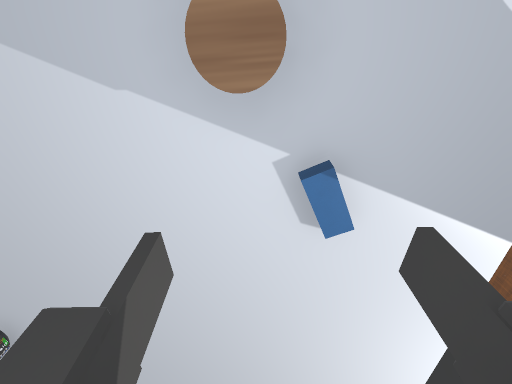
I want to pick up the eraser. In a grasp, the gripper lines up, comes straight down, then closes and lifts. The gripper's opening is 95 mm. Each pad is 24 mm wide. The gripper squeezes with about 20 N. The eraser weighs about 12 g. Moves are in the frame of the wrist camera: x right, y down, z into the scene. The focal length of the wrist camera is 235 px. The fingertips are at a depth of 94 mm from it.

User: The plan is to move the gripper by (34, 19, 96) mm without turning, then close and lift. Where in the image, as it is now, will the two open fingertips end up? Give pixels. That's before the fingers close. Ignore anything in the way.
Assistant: (254, 246) and (372, 244)

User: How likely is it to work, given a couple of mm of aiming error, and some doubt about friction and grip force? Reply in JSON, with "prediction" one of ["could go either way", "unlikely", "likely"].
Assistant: {"prediction": "unlikely"}
